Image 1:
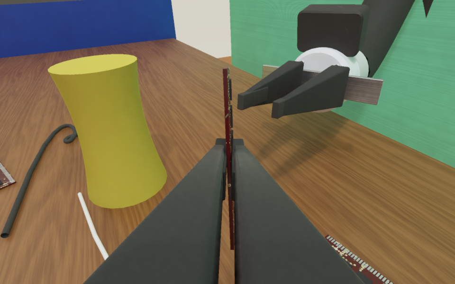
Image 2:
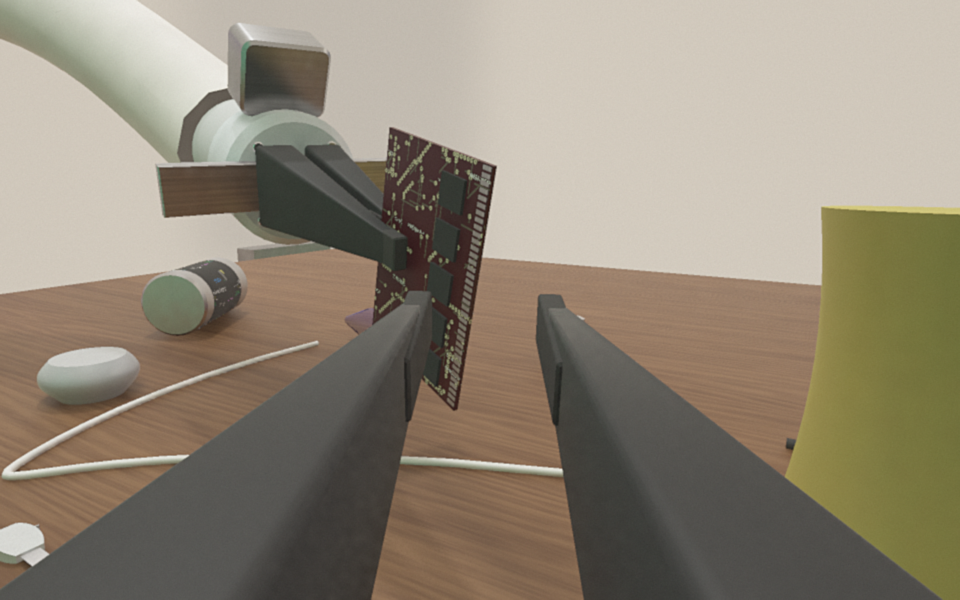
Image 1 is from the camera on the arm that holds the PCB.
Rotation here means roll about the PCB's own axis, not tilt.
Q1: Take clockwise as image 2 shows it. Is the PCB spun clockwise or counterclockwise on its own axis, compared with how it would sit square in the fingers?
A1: Clockwise
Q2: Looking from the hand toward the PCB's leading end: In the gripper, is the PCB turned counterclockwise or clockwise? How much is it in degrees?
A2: Counterclockwise, 3 deg
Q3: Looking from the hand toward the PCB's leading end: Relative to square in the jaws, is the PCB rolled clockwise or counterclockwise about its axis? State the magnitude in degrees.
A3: Counterclockwise, 3 deg
